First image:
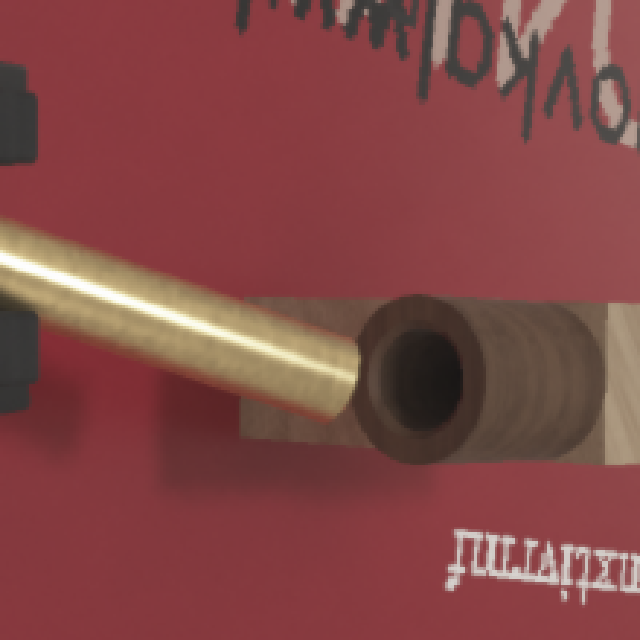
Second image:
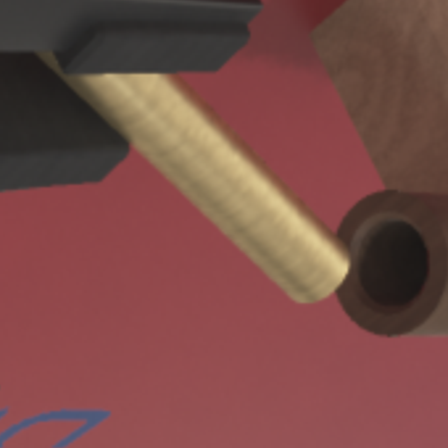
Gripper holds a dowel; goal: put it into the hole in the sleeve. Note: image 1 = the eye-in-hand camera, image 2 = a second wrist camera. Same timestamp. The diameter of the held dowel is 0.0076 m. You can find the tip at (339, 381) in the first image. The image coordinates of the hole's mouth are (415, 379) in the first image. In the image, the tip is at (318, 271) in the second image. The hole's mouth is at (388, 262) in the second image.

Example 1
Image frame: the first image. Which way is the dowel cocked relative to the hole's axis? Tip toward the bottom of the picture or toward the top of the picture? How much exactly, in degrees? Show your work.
Tip at (339, 381)
30 mm back along its center line: (17, 271)
If it were straight, that would be at (85, 379)
The difference has a component of 111.4 px toward the top of the picture
At about 12.92 px/mm, that's 111.4 / 12.92 = 8.6 mm
Its back end leans asin(8.6 / 30) = 17° that way, so its tip points toward the bottom of the picture
Answer: 17° down

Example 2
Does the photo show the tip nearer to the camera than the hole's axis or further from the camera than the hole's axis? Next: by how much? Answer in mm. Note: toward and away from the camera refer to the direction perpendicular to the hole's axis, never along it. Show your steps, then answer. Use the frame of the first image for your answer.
The first image: tip at (339, 381), hole at (415, 379)
The second image: tip at (318, 271), hole at (388, 262)
Let g be the gap along the axis, d the offset away from the first image's camera, and s the offset downward in the first image
s ≈ 0.2 mm
In the first image it looks 6.4 mm out along the axis: 0.6 g + 0.8 d = 6.4
In the second image it looks 1.1 mm across the axis (down is positive): -0.82 d + 0.57 s = 1.1
Solving: g = 12.3 mm, d = -1.2 mm
Answer: 1.2 mm nearer

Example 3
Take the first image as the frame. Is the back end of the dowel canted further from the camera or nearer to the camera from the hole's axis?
Further
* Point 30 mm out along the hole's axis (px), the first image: (186, 377)
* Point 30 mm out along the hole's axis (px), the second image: (196, 256)
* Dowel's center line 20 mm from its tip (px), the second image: (207, 161)
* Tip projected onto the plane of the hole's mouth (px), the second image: (391, 273)
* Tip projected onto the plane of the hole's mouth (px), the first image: (426, 382)
